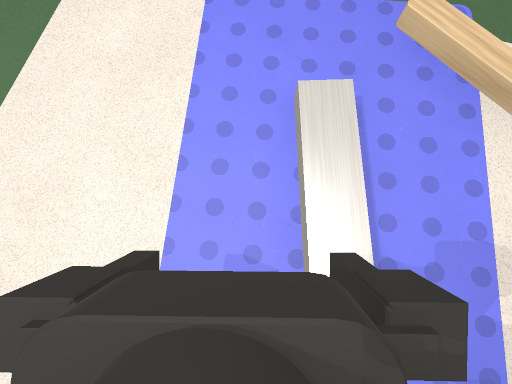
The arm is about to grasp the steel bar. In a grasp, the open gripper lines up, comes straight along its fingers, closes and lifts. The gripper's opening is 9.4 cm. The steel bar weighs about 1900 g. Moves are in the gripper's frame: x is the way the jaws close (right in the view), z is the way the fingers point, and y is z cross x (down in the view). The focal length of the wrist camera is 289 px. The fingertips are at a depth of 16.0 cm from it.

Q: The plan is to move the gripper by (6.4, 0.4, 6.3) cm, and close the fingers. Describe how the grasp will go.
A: It swings in the fingers, since they grip too far from its center of mass.

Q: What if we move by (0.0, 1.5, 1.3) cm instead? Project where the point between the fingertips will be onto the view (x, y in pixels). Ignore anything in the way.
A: (245, 288)

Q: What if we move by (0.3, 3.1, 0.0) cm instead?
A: (250, 324)

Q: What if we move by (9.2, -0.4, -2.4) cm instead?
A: (439, 278)

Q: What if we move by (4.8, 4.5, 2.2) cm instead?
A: (322, 332)
